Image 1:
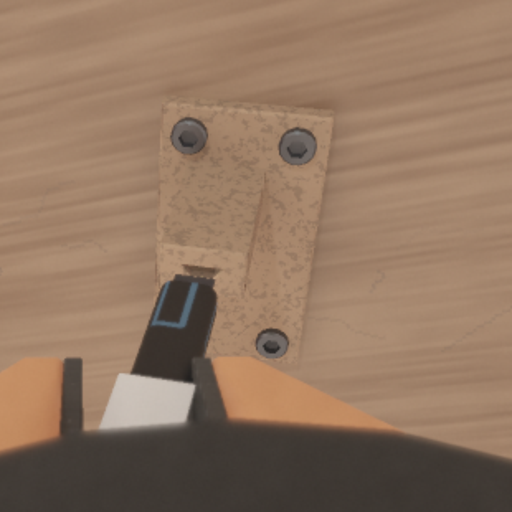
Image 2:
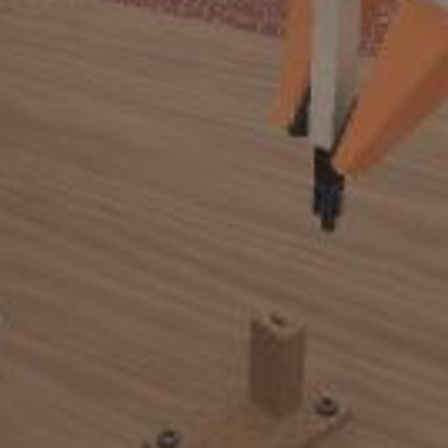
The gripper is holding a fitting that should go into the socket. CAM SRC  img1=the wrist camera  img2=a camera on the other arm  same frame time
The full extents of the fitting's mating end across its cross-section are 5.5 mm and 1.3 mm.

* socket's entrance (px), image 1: [201, 272]
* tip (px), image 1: [195, 280]
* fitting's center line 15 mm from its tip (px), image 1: [174, 345]
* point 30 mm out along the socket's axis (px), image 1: [170, 386]
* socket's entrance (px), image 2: [278, 321]
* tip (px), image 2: [326, 230]
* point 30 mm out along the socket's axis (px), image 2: [281, 230]
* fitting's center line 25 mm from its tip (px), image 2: [330, 148]
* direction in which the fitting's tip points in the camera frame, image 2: [-0.03, 0.88, 0.47]
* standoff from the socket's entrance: 26 mm
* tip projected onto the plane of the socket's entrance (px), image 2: [321, 304]
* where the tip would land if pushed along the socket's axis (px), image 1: [220, 190]
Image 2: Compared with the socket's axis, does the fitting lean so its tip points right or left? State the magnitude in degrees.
0.7° right
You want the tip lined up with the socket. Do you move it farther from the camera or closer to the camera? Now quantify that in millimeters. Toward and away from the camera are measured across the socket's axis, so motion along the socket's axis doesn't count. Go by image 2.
9 mm closer
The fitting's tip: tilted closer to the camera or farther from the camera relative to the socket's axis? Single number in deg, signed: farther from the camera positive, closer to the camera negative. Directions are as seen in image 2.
-0.7
